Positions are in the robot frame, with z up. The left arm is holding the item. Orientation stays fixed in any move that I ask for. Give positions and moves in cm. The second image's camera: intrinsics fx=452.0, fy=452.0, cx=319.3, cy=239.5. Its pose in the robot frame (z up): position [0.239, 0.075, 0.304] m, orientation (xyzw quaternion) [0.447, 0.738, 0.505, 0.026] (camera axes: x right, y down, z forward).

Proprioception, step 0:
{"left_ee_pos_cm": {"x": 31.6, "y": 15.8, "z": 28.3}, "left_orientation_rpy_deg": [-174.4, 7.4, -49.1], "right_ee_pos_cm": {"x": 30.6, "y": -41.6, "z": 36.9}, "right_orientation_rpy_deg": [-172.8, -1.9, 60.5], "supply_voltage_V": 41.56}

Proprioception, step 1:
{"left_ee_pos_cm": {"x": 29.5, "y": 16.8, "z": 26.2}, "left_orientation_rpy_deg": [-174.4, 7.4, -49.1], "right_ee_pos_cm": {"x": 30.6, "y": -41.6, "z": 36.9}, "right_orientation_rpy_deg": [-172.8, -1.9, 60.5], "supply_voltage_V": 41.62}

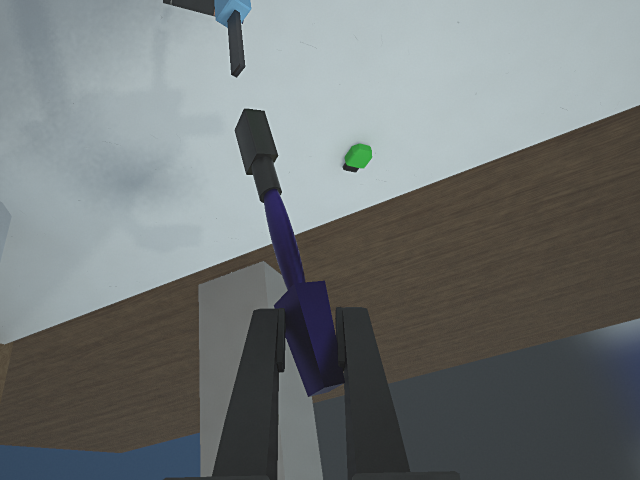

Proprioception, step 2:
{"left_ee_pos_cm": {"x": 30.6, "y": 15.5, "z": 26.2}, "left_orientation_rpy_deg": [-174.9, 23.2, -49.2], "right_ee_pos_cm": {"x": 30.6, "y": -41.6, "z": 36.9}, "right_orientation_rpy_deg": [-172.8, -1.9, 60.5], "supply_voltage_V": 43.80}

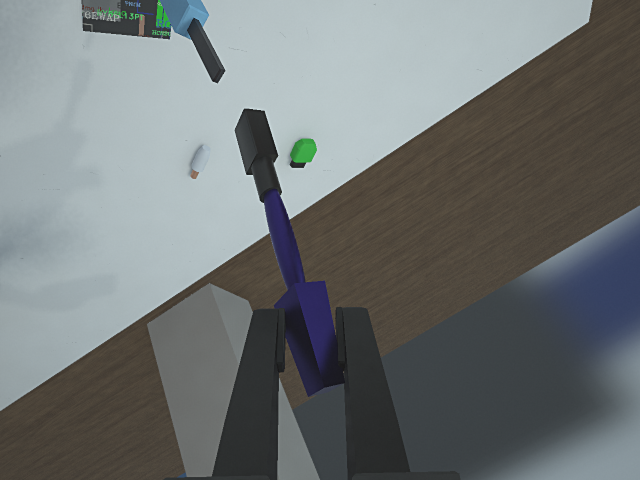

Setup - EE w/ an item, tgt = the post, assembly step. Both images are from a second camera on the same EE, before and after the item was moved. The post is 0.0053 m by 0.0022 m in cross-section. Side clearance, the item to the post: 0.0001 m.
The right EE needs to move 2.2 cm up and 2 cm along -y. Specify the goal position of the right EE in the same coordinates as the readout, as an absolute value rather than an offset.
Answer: {"x": 30.6, "y": -43.6, "z": 39.1}
